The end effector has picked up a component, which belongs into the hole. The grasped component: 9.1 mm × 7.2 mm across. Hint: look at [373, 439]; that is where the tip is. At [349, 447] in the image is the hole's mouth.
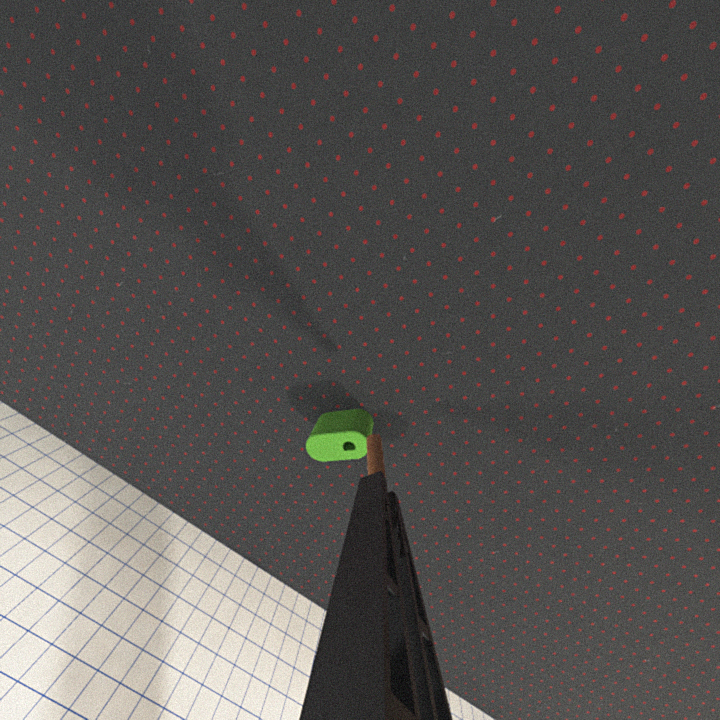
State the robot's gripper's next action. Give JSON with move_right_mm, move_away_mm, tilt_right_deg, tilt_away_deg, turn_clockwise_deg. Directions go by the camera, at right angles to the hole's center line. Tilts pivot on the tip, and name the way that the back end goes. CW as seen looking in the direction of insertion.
{"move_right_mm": -14.5, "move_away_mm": 24.4, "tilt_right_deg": -10, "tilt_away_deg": -6, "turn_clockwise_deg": 14}
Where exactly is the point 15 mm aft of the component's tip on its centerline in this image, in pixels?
[375, 458]
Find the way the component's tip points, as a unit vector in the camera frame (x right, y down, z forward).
[-0.01, -0.45, 0.89]
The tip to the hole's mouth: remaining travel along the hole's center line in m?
0.0185 m
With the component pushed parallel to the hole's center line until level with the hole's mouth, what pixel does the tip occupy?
[376, 422]
